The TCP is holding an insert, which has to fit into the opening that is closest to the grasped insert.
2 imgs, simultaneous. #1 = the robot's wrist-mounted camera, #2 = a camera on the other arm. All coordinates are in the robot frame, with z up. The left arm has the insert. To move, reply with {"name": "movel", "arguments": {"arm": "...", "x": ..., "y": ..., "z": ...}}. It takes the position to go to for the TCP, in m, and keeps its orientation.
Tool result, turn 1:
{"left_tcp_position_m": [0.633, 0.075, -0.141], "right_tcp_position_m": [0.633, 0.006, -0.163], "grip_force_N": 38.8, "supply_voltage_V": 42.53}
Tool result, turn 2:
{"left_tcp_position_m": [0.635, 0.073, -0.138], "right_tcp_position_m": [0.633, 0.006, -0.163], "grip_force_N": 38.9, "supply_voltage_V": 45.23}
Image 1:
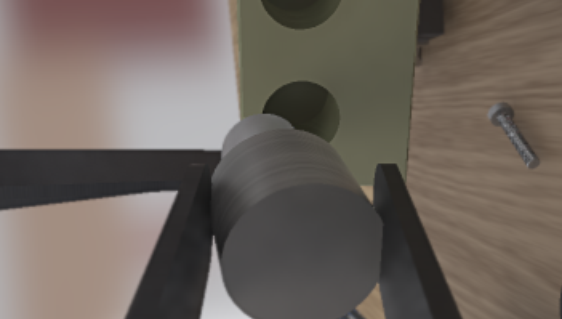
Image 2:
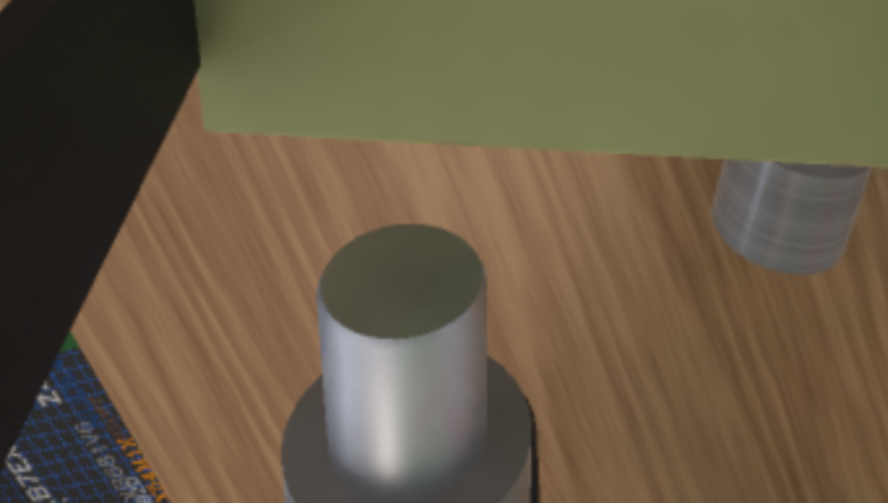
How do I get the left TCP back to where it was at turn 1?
{"name": "movel", "arguments": {"arm": "left", "x": 0.633, "y": 0.075, "z": -0.141}}
